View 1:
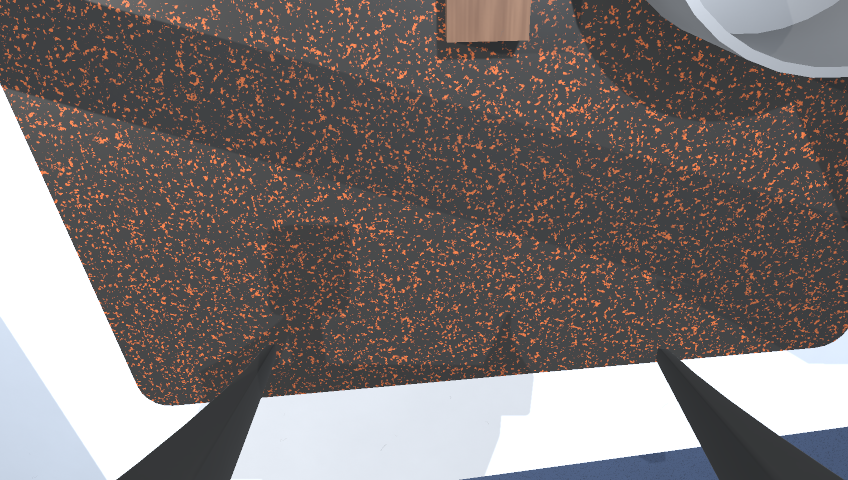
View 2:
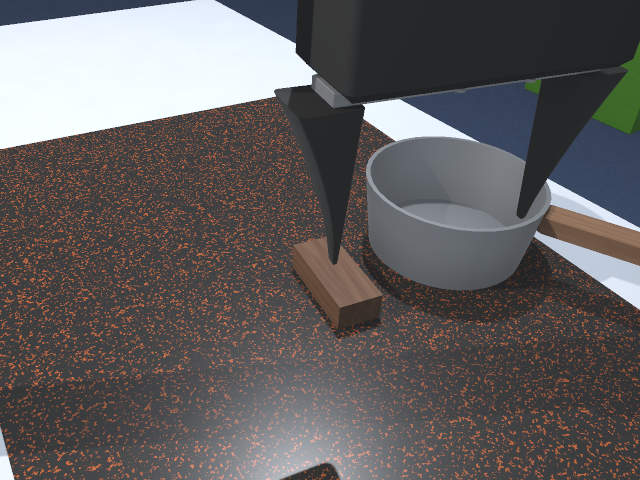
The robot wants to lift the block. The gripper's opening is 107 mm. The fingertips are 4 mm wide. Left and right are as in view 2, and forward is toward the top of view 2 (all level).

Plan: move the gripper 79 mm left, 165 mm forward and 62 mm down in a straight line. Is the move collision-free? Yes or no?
Yes
